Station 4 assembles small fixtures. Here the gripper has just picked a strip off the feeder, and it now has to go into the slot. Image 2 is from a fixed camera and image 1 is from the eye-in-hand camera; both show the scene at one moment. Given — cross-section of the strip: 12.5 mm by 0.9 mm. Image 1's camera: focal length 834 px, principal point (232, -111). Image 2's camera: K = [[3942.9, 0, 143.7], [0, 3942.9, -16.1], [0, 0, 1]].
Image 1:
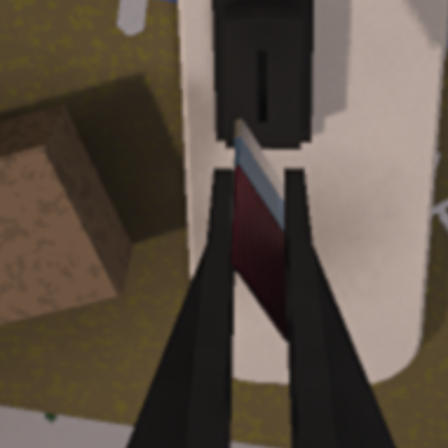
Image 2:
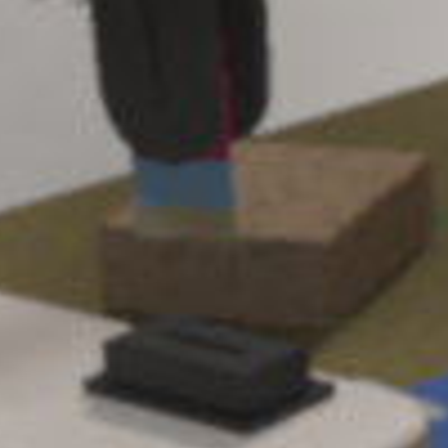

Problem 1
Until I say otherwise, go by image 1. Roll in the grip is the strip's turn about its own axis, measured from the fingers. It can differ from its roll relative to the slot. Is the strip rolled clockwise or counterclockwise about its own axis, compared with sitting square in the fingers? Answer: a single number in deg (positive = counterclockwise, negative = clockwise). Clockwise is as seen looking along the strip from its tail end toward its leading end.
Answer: +29

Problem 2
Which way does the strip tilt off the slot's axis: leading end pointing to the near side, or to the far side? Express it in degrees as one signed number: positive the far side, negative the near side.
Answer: +1

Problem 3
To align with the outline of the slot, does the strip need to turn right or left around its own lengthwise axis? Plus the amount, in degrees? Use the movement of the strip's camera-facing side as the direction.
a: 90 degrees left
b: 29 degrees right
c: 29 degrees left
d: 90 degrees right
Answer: b

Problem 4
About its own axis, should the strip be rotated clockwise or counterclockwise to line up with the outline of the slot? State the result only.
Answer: clockwise

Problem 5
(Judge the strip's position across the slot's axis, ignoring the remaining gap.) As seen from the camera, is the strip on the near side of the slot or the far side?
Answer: far

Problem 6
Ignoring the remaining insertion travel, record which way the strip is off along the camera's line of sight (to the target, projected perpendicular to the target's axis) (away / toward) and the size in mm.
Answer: Away, 2 mm
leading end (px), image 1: (260, 153)
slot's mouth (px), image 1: (262, 88)
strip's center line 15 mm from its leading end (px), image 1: (259, 227)
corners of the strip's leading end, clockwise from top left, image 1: (235, 121), (241, 118), (284, 184), (278, 186)
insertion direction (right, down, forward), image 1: [0.05, -0.34, 0.94]
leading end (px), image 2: (186, 236)
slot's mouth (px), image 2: (204, 343)
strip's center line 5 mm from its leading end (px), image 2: (183, 198)
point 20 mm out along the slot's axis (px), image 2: (193, 188)
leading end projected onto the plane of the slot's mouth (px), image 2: (194, 339)
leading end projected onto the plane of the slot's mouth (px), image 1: (261, 98)
